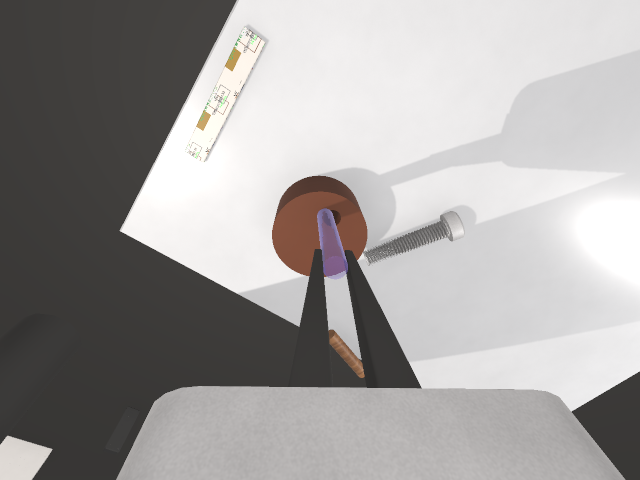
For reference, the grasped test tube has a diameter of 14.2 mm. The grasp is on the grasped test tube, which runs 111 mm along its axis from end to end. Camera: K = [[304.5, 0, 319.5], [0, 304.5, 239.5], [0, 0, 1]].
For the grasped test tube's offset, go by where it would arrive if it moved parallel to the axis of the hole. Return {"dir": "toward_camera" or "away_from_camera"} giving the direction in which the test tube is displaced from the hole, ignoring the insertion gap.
{"dir": "toward_camera"}
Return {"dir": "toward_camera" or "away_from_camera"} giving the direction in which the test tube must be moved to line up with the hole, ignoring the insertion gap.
{"dir": "away_from_camera"}
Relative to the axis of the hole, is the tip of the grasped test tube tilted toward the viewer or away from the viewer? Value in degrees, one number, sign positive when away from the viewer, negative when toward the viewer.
+7.5
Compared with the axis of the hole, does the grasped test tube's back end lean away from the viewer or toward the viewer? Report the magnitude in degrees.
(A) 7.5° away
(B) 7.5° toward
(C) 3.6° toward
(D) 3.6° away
B
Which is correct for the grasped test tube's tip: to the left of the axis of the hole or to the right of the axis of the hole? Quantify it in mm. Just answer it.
left, 6 mm
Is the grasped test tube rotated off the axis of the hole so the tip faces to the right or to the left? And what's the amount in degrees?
left, 1.5°
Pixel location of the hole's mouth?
(332, 218)
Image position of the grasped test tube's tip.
(324, 215)
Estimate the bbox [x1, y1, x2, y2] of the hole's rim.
[323, 210, 341, 226]
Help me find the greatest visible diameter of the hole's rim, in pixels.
18 px
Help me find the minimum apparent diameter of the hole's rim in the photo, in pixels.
16 px
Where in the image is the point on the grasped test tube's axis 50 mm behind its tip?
(328, 233)
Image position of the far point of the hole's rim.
(333, 226)
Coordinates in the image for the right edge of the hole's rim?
(340, 217)
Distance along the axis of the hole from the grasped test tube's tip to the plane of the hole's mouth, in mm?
3 mm
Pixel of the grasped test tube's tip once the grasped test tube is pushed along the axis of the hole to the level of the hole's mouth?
(324, 214)
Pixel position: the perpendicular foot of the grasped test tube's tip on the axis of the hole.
(332, 219)
